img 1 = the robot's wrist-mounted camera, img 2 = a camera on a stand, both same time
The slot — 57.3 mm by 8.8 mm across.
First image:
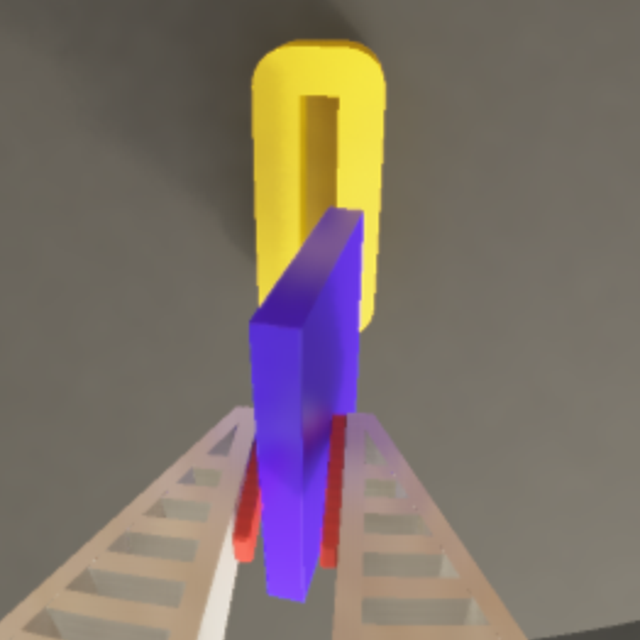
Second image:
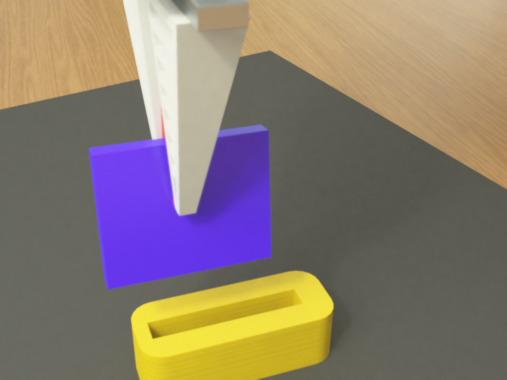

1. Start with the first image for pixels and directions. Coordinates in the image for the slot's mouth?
(318, 215)
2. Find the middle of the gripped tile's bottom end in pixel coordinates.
(343, 336)
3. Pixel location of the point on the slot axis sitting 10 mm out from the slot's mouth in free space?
(314, 230)
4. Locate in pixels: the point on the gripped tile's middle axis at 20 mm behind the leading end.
(320, 392)
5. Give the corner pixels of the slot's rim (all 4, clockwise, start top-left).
(299, 95), (339, 96), (333, 320), (299, 318)
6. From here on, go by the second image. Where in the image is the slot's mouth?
(226, 313)
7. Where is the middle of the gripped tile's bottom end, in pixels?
(189, 268)
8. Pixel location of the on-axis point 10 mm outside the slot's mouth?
(226, 291)
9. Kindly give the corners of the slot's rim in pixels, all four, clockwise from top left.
(146, 322), (294, 289), (303, 303), (152, 339)
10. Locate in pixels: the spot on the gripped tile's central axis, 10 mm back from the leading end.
(188, 241)
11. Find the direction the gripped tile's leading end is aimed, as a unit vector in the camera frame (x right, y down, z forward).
[0.03, 0.92, 0.39]
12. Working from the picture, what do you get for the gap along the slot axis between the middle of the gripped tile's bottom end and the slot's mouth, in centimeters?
3.01
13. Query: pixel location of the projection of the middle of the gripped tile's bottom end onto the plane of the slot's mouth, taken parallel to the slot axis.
(193, 335)
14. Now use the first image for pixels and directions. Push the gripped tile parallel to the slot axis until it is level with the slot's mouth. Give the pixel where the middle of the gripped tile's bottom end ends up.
(347, 272)
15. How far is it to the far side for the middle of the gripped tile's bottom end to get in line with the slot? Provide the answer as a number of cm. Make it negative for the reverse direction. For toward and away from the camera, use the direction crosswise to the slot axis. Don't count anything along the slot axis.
-1.41
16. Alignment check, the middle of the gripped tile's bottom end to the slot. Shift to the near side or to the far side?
Near side
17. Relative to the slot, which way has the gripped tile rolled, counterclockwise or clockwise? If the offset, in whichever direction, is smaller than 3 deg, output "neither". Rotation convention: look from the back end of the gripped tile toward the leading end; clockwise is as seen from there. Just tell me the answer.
neither
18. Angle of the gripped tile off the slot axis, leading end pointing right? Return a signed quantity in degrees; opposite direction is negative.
9
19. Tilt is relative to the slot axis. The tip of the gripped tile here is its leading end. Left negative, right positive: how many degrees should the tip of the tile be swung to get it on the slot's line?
-9°
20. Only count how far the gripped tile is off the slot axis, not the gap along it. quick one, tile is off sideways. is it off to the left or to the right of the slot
to the right
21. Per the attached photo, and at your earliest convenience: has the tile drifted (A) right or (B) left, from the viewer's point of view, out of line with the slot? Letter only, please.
A
